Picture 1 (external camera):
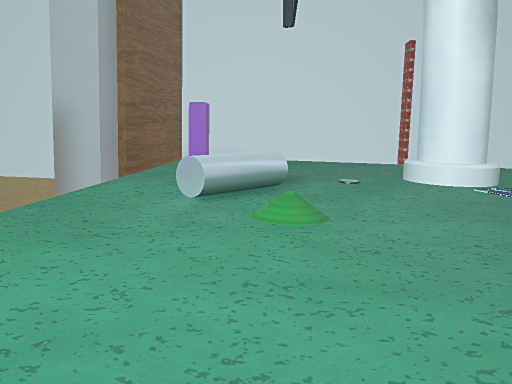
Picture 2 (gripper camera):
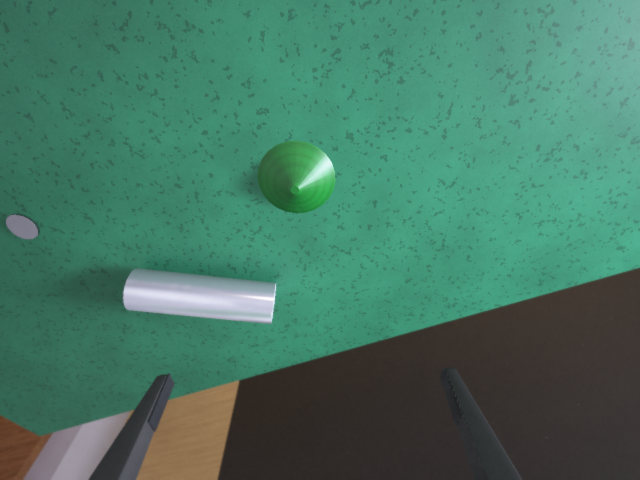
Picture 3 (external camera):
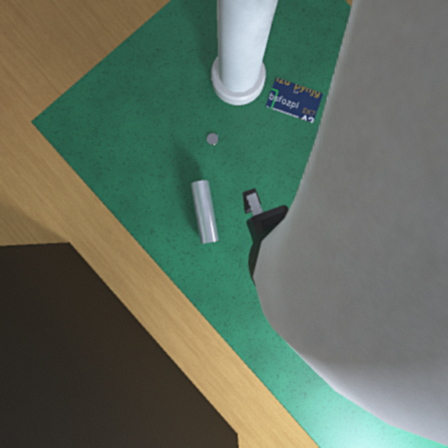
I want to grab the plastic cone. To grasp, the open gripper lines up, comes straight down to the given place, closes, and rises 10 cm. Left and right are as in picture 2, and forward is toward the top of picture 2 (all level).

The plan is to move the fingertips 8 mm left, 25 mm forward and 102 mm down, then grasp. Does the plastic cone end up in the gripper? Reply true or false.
false

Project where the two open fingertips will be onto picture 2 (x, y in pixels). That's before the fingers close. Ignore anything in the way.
(212, 194) and (382, 188)

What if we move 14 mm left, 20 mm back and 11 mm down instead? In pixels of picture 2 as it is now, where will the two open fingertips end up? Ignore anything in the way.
(160, 382) and (391, 377)

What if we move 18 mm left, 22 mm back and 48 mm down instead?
(182, 320) and (370, 315)

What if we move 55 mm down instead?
(212, 279) and (408, 274)

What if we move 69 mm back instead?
(207, 462) and (411, 458)

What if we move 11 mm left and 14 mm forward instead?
(130, 354) and (416, 347)

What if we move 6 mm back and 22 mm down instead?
(194, 339) and (422, 333)

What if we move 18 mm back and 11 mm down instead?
(191, 380) and (425, 374)

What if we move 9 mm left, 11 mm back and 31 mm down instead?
(184, 332) and (397, 326)
